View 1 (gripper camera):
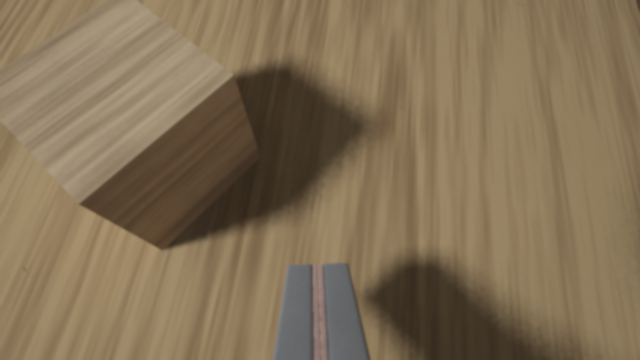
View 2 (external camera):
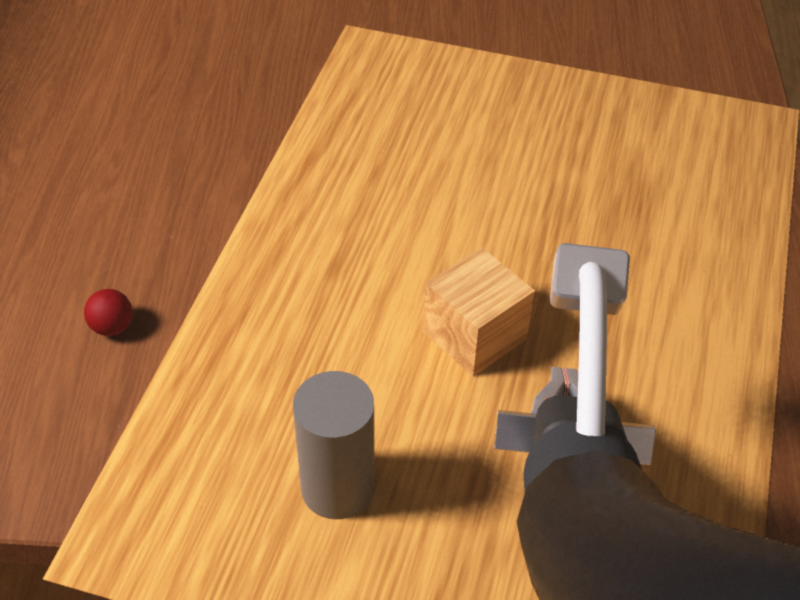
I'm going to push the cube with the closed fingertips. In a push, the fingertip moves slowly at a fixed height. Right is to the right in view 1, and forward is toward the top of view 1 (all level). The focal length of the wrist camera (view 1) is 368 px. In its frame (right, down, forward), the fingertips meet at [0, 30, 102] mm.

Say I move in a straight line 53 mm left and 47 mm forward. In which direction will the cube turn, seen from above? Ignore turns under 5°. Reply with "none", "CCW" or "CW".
none

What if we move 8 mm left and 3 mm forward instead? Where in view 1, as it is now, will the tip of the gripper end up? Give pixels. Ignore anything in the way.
[289, 278]

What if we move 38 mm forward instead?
[318, 165]
